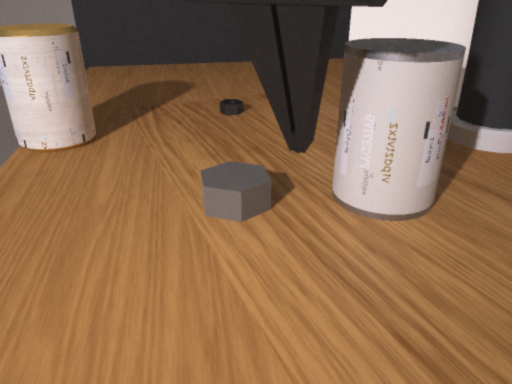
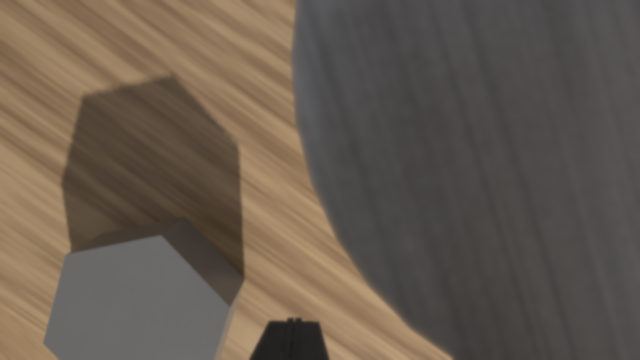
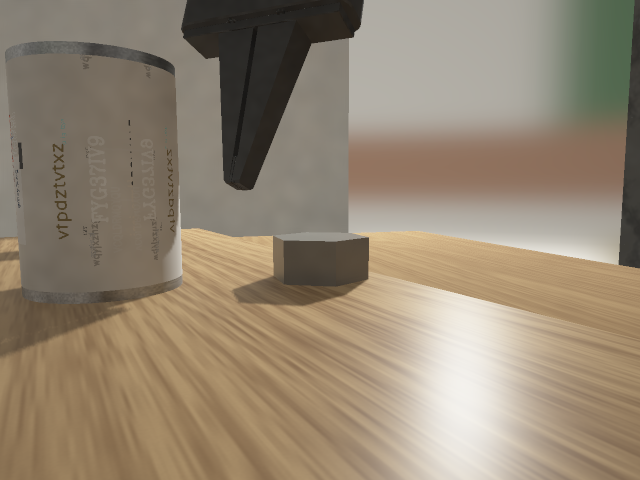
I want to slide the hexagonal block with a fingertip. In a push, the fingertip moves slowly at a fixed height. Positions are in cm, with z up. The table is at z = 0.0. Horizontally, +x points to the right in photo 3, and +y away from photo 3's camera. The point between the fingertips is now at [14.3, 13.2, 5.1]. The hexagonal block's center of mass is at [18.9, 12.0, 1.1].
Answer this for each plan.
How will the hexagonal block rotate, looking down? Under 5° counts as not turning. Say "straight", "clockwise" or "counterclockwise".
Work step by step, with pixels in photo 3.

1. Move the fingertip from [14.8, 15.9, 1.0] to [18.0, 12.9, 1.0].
Center of mass: [319, 256]
Path: [255, 250] to [302, 256]
The line of the push goes through the center of mass.
That leaves almost no lever to turn it.
Answer: straight
